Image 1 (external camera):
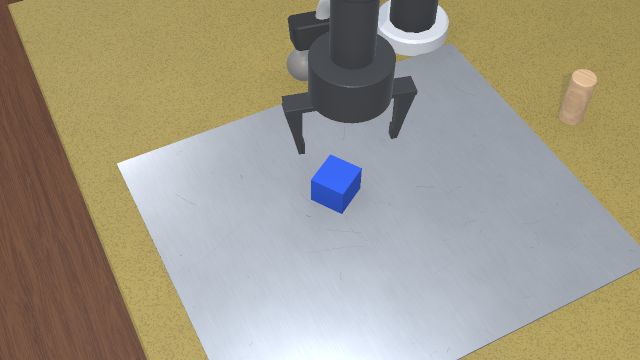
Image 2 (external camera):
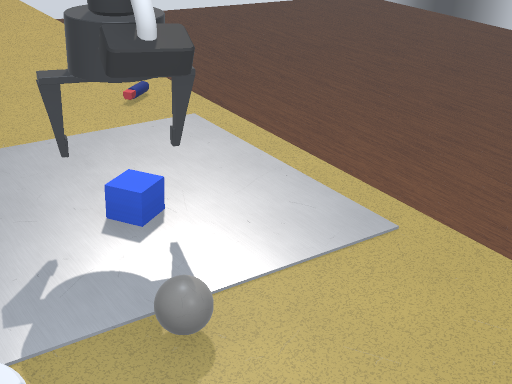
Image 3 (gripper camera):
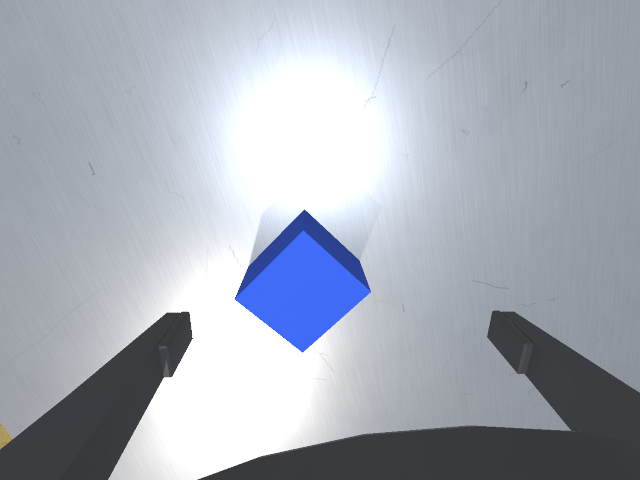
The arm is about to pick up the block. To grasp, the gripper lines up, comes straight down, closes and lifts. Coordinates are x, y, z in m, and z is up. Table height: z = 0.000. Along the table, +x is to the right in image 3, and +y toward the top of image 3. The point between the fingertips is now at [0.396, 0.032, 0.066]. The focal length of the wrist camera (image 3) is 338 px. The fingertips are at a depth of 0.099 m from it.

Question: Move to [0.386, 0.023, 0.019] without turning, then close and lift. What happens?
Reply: It's held firmly, and lifts cleanly.
